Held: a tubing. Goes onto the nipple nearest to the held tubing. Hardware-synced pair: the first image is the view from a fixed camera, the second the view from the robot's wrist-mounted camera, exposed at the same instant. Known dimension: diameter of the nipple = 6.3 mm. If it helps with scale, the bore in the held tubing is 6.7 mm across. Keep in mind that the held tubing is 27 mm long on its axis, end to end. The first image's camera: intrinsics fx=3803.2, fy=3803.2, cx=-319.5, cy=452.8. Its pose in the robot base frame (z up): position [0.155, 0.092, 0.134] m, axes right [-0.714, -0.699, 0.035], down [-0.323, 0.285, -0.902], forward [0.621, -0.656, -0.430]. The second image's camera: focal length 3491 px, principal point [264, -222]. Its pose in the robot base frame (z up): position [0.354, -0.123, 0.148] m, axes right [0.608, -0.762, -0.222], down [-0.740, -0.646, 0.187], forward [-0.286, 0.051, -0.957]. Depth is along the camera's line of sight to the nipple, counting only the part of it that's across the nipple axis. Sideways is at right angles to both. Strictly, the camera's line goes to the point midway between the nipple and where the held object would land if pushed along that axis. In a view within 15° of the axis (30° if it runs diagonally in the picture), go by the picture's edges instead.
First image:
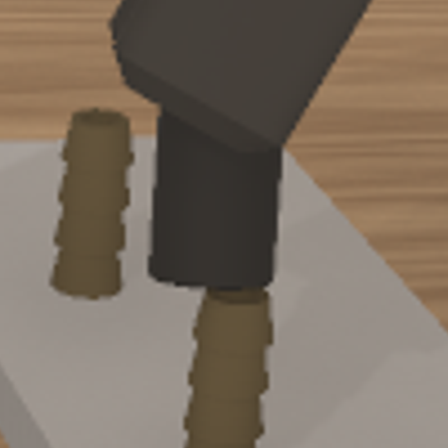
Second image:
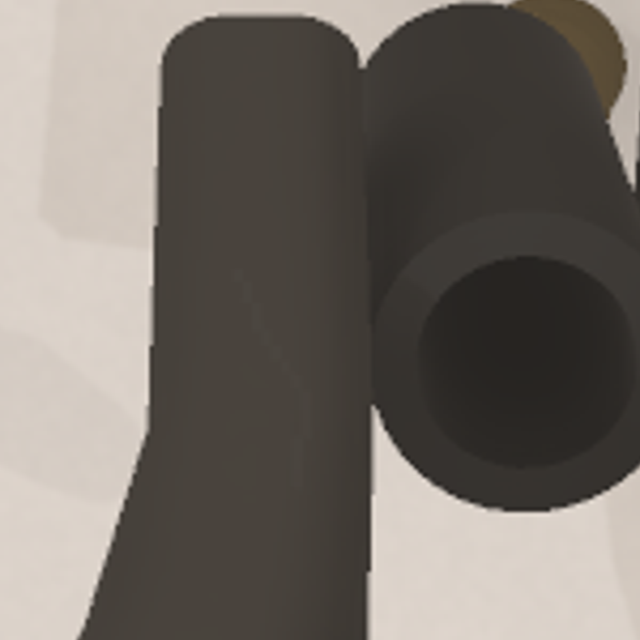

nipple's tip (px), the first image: [237, 292]
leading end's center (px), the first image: [210, 279]
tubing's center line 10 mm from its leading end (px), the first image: [219, 149]
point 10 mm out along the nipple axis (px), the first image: [250, 170]
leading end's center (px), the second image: [474, 123]
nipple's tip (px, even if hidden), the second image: [494, 170]
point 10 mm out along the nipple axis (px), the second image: [449, 253]
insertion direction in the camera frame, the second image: [0.22, -0.19, 0.96]
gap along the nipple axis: 1 mm
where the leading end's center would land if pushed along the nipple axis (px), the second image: [479, 114]
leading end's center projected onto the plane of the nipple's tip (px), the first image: [209, 293]
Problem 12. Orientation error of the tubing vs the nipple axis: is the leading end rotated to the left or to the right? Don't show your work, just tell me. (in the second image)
left
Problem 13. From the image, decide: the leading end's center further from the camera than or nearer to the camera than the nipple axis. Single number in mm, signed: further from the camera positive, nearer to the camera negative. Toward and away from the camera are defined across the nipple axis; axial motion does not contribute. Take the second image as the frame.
-2
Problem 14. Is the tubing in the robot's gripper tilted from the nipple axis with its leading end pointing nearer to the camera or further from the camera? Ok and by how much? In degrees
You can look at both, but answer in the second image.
further, 7°
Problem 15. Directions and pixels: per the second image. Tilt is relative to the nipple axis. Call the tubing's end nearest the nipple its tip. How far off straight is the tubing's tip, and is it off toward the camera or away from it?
7°, away from the camera
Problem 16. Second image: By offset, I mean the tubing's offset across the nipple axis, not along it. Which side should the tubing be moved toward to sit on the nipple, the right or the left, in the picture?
right
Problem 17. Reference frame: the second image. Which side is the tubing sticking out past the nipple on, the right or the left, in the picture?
left
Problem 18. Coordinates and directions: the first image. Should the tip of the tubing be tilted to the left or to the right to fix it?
The tip should be tilted to the left.
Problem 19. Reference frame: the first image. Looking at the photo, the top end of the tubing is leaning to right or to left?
left
